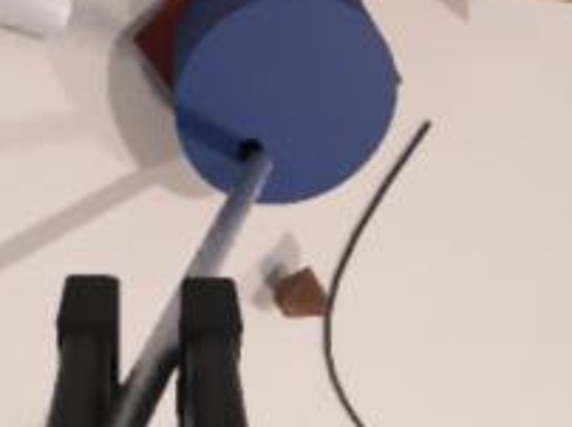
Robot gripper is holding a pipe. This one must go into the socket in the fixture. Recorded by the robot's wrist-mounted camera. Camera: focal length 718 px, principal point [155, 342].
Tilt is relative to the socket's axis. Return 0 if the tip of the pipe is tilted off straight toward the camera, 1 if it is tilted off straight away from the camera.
1
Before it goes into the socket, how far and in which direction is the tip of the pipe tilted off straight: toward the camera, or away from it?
10.6° away from the camera
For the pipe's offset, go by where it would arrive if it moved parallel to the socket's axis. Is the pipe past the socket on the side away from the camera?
Yes
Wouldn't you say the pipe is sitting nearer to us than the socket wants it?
No
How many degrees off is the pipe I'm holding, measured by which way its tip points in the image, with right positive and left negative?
15.0°
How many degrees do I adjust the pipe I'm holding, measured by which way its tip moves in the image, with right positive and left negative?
-15.0°
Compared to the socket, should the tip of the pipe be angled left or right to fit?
Left.
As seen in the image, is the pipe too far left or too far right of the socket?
Too far right
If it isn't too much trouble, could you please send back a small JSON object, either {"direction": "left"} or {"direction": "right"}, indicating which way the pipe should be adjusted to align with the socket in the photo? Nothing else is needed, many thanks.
{"direction": "left"}
